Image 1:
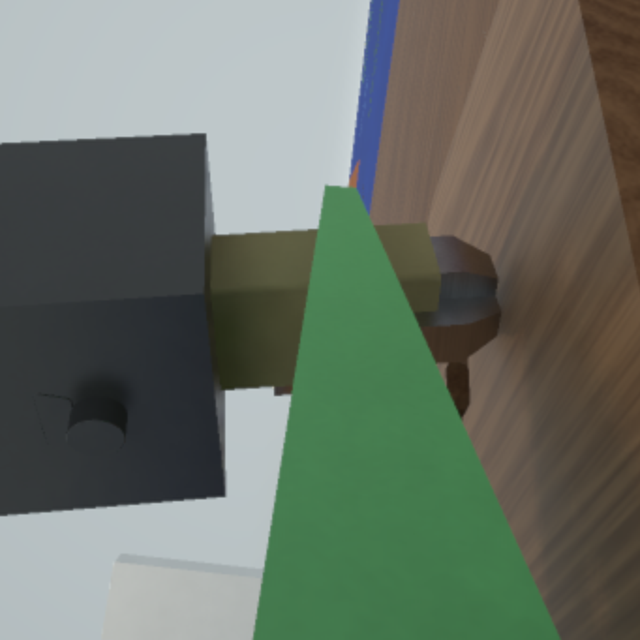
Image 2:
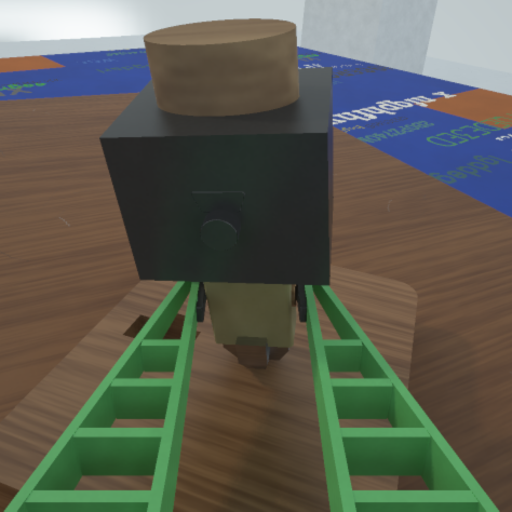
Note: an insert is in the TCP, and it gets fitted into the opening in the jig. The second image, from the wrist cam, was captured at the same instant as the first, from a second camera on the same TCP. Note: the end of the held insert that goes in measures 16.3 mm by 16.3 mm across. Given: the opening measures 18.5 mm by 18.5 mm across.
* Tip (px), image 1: (489, 295)
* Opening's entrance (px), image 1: (454, 404)
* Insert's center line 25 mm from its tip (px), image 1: (305, 308)
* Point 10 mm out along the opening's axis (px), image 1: (391, 397)
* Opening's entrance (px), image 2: (162, 333)
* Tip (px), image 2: (259, 352)
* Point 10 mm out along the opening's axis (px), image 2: (161, 303)
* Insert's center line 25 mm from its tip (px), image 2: (250, 277)
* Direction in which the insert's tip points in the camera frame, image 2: [0.10, 0.82, 0.56]
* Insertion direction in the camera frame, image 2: [-0.06, 0.88, 0.46]
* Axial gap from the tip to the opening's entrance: 1.6 mm
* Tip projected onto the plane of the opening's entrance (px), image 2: (259, 356)
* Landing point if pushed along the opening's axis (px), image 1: (500, 297)
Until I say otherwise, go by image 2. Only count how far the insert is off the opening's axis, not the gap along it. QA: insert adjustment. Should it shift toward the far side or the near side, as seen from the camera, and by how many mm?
Far side, 8.6 mm
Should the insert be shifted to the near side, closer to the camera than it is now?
No
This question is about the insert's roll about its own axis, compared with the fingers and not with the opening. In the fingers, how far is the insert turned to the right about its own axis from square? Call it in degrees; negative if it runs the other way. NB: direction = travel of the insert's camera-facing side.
-9
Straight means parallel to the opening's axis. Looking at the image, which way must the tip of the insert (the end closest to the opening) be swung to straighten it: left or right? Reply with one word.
left
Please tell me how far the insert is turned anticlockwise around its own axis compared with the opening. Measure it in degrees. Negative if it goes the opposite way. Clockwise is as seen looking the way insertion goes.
11
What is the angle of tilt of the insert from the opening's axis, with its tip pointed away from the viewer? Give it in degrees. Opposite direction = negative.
6
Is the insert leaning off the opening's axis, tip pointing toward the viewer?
No
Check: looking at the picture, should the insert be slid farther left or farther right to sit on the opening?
Farther left
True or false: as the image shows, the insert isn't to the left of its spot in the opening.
True
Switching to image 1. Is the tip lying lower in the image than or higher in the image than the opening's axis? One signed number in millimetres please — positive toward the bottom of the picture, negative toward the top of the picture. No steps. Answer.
-16.2
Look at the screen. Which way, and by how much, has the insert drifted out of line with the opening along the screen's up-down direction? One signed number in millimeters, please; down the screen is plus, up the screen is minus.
-16.2 mm
